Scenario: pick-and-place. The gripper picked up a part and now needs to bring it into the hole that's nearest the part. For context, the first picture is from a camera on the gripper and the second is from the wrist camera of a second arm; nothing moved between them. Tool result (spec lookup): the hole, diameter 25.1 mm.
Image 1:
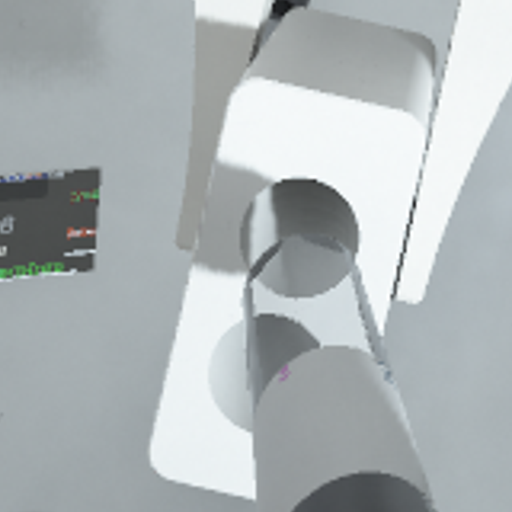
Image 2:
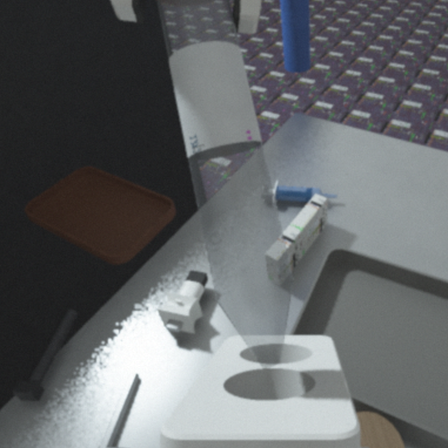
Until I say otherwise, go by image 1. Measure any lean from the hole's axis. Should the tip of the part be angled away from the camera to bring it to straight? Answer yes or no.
no
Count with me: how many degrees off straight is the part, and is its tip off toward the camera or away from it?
7 degrees, away from the camera.
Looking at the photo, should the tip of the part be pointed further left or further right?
It should be pointed further right.
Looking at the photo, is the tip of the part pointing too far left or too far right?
It's pointing too far left.
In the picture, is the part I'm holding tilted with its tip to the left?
Yes
